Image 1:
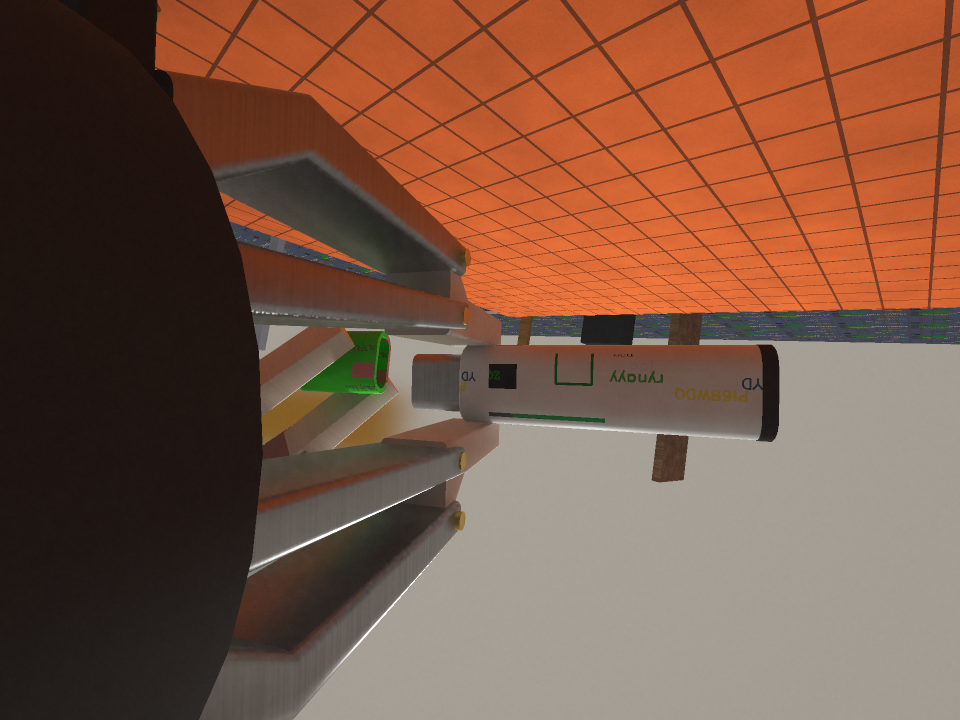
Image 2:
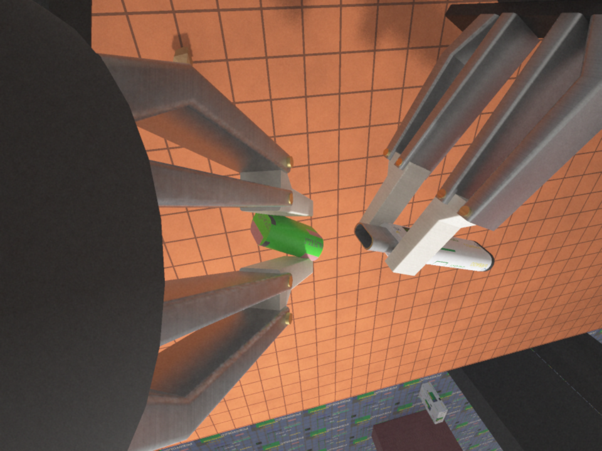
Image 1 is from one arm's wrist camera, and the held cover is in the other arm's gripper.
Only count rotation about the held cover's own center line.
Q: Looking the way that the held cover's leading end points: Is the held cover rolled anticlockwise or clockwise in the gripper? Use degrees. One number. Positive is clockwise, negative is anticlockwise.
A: 27

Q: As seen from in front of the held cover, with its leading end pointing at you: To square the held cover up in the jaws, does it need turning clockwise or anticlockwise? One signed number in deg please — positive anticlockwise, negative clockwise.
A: -27
